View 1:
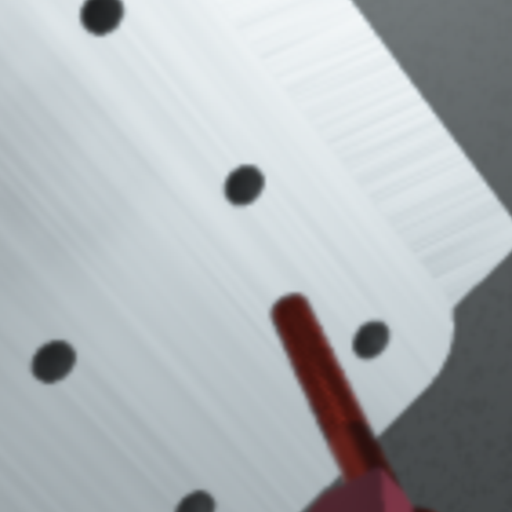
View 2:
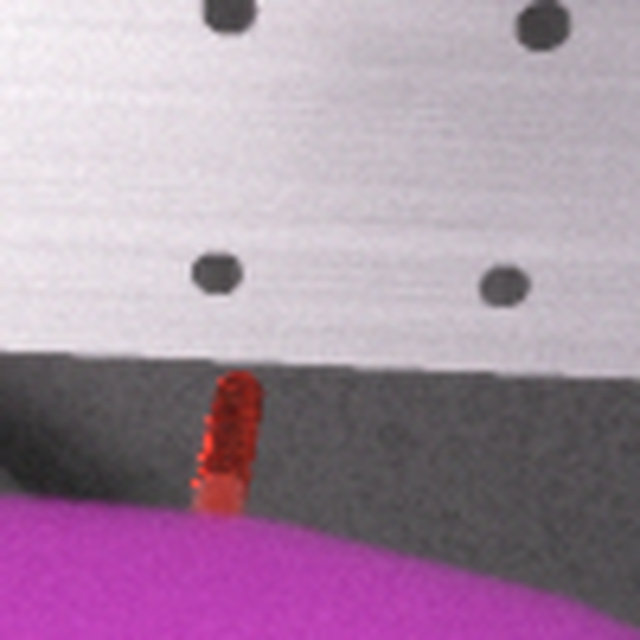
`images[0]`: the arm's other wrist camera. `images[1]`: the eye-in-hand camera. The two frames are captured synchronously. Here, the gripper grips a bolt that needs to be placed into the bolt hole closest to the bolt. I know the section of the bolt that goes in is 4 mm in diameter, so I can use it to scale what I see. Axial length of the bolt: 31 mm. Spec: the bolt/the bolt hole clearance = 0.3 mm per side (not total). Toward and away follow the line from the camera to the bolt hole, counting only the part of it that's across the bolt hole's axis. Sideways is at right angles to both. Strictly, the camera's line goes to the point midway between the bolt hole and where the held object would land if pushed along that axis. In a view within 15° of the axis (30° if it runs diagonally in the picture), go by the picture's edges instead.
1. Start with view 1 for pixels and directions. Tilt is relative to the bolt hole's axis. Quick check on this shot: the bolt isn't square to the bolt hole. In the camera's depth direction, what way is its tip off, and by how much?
Toward the camera, 4°
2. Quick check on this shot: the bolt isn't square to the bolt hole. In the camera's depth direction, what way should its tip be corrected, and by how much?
Away from the camera, 4°
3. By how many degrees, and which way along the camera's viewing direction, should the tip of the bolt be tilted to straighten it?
4° away from the camera
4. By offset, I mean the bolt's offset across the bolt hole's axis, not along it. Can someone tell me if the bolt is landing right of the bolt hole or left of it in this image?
It's landing left of it.
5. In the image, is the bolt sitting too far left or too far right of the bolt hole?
Left
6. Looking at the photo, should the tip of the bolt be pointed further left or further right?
It should be pointed further left.
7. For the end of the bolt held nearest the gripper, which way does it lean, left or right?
left
